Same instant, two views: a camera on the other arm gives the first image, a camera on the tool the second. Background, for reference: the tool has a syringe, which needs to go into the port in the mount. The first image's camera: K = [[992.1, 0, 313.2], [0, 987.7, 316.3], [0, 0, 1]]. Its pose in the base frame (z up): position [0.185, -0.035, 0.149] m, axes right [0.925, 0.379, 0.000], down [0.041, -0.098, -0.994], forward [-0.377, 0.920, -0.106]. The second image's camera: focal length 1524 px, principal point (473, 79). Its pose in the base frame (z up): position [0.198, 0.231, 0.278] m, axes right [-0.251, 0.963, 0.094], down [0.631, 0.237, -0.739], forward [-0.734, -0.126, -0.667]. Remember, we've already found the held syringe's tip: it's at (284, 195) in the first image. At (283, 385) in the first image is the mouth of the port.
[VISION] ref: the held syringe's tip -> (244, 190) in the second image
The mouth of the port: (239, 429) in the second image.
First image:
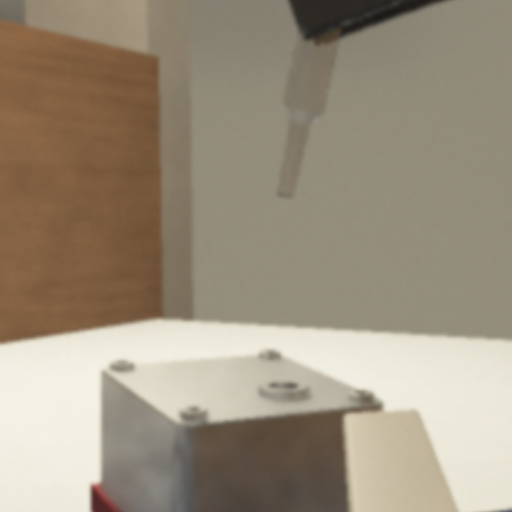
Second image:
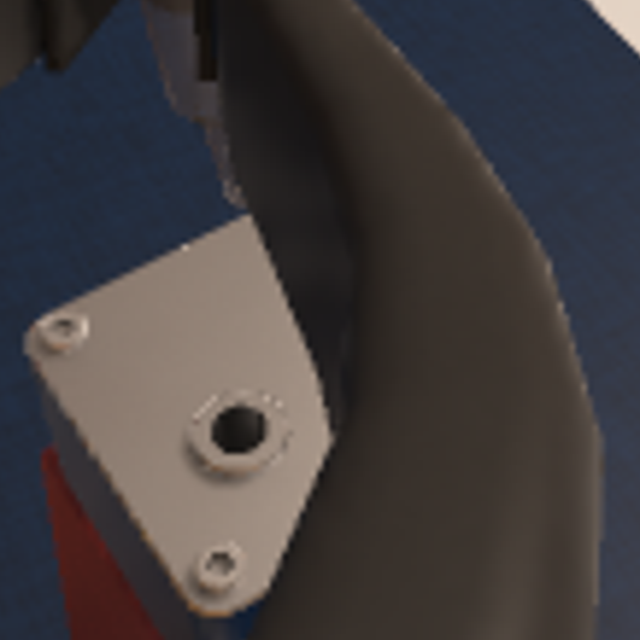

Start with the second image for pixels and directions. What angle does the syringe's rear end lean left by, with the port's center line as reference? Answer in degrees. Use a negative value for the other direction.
4
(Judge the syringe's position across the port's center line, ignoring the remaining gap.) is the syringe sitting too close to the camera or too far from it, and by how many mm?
too far from the camera, 1 mm
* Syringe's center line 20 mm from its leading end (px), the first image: (301, 114)
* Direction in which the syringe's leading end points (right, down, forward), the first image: [-0.20, 0.95, 0.23]
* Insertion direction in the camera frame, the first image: [-0.04, 0.98, 0.17]
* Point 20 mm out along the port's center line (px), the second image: (227, 341)
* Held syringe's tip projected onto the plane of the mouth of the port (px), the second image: (269, 417)
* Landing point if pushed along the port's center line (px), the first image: (278, 381)
